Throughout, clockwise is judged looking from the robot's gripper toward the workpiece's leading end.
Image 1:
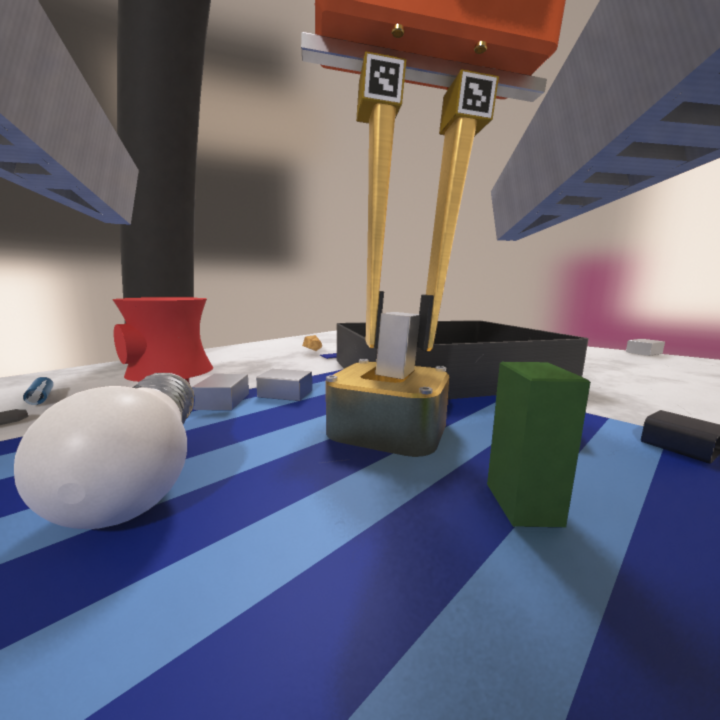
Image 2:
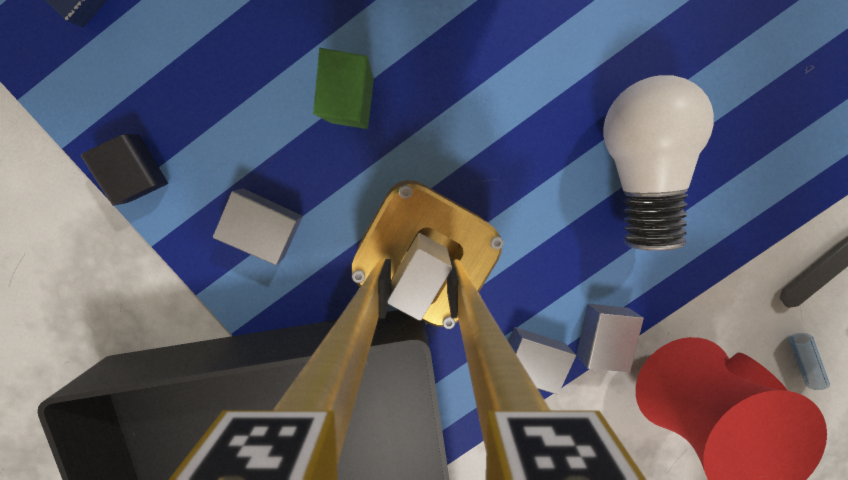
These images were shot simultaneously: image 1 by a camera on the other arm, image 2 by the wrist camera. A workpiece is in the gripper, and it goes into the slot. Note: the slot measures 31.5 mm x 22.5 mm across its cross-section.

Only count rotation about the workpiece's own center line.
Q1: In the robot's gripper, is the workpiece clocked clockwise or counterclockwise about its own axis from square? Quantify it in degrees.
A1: 30 degrees clockwise
